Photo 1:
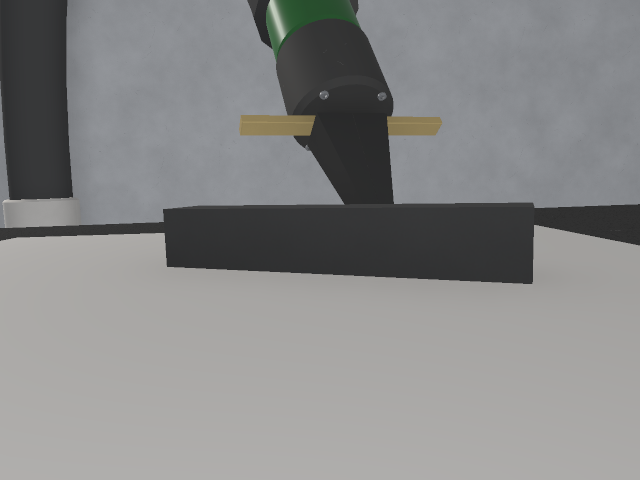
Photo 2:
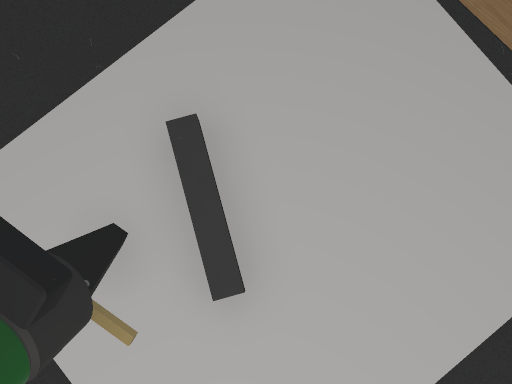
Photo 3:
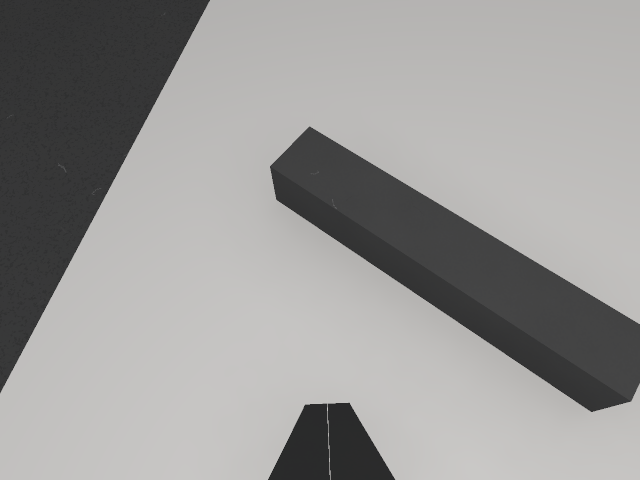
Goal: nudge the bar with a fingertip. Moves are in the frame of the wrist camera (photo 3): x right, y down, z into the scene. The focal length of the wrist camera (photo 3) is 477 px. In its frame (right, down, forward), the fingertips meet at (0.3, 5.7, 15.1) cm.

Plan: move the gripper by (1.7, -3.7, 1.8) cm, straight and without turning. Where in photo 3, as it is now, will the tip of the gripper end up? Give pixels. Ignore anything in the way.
(373, 297)

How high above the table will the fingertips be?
1.0 cm

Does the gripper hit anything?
No
